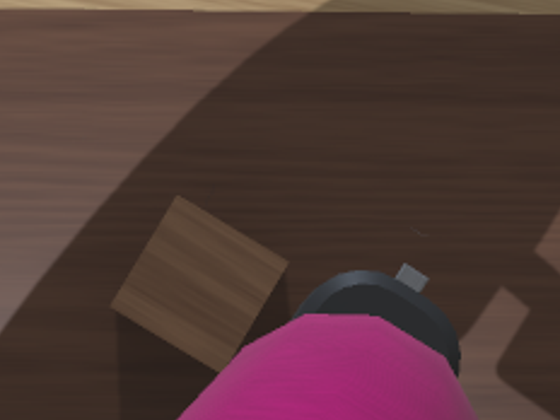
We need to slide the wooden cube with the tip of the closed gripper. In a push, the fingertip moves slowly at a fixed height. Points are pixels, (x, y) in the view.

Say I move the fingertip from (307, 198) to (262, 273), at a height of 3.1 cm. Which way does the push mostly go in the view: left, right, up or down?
down

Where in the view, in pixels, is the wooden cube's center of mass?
(199, 286)

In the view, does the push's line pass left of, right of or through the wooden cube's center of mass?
Right of it

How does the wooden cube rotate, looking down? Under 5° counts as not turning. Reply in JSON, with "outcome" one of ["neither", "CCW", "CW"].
{"outcome": "CW"}
